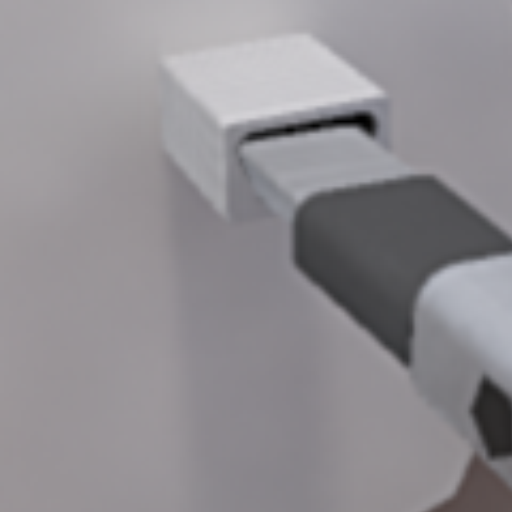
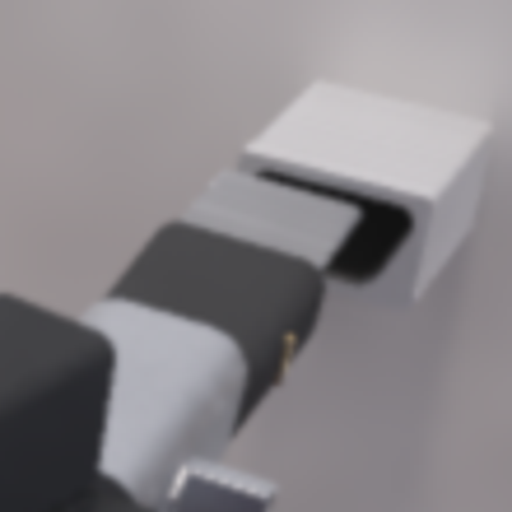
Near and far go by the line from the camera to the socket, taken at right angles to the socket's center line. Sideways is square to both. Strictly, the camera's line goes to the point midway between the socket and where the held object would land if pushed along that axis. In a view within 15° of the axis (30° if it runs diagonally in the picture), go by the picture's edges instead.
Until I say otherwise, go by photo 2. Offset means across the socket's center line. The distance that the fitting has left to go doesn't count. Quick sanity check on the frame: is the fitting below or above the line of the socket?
Above
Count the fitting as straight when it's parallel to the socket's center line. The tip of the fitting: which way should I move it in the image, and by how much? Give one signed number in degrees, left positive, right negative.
-2°
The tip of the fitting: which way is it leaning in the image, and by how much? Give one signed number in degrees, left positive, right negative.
2°
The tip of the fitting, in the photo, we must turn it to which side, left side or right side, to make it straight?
right
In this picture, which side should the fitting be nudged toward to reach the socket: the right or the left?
It should be nudged toward the right.
